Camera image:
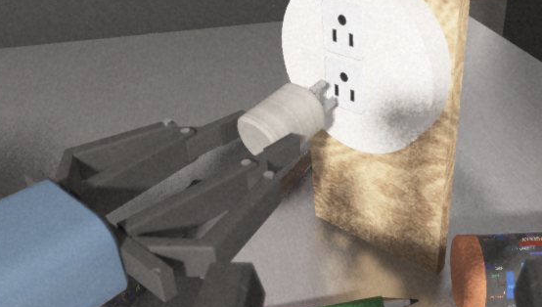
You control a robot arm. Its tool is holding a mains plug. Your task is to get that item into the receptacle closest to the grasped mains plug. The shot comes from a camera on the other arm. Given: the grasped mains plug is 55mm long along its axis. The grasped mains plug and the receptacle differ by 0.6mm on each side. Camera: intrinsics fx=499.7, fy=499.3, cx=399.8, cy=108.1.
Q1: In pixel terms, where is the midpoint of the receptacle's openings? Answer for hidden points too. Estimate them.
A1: (344,85)
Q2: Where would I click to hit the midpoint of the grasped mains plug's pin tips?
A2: (325,89)
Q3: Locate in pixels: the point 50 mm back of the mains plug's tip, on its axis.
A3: (264,137)
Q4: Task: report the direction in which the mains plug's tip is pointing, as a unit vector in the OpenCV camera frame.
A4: [0.57, -0.54, 0.61]
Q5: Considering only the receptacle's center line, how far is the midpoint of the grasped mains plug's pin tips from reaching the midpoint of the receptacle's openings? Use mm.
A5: 14 mm
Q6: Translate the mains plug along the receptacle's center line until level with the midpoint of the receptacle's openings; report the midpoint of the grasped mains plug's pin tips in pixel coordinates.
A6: (339,82)
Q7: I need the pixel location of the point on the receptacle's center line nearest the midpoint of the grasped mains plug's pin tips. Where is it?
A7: (329,93)
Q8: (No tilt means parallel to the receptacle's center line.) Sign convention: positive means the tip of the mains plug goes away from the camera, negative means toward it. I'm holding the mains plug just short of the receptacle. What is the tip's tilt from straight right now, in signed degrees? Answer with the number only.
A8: -8
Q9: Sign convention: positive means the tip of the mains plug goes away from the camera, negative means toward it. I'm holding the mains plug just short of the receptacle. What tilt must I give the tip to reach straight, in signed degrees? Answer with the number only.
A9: 8
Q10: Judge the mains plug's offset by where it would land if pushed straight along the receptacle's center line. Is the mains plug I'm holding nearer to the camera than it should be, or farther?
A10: It's farther than it should be.
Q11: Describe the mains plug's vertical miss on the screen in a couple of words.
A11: Too far up
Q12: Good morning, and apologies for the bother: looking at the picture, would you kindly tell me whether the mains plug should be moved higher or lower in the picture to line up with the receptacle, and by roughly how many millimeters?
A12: Lower, by 3 mm
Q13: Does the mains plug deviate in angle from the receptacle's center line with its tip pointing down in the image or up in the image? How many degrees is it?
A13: Up, 8 degrees
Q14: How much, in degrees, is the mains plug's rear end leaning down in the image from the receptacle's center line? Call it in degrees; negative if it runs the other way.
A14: 8
